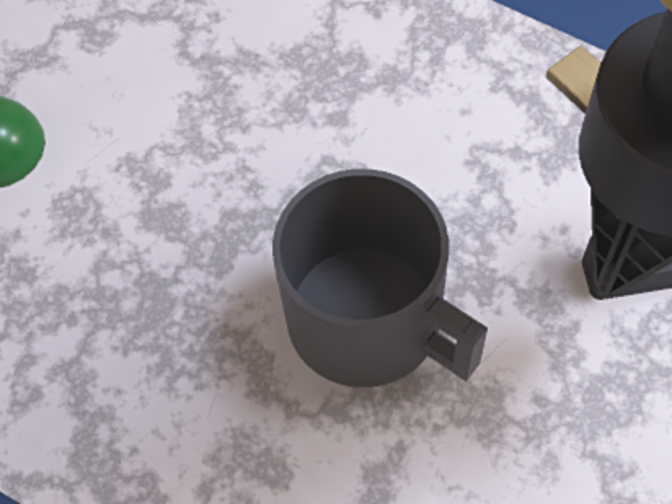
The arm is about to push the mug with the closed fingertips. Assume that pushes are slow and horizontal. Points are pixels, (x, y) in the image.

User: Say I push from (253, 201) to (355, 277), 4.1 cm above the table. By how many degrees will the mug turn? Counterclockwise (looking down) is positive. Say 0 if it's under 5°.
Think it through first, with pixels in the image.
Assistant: In the image, it goes mostly right.
The center of mass is at (371, 294). Projected to the push's height, it's at (371, 288).
The push's line passes through the center of mass.
Pushing right, through the center of mass, slides it with almost no turn.
Answer: 0
